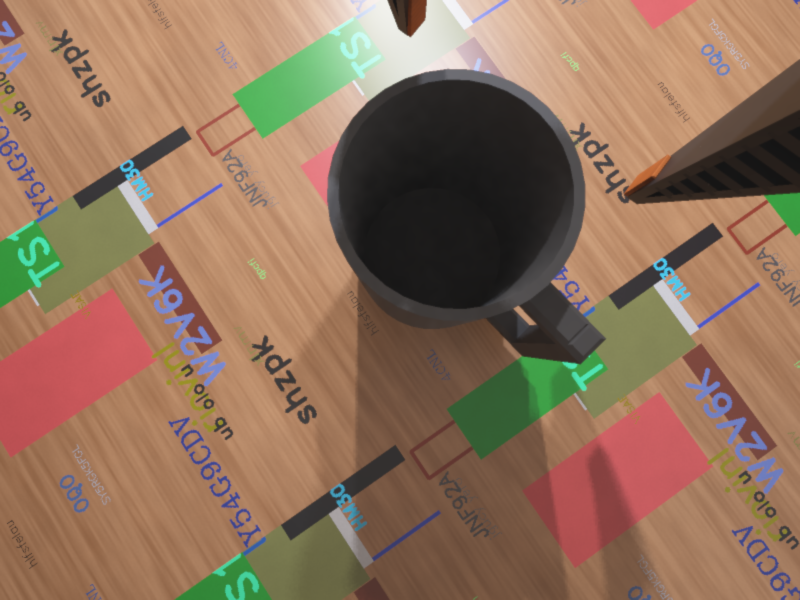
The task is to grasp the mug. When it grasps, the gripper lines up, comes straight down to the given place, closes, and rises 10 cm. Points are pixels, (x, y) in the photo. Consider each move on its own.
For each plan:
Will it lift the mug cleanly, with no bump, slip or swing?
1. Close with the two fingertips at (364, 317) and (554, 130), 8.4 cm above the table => Yes.
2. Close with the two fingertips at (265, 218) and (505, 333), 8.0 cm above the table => No.
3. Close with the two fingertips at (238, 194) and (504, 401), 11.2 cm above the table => No.
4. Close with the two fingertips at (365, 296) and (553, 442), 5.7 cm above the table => No.
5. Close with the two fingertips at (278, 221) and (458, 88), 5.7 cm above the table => No.
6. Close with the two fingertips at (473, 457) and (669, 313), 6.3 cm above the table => No.
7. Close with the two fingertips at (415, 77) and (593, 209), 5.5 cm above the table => No.
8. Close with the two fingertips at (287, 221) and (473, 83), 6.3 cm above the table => No.
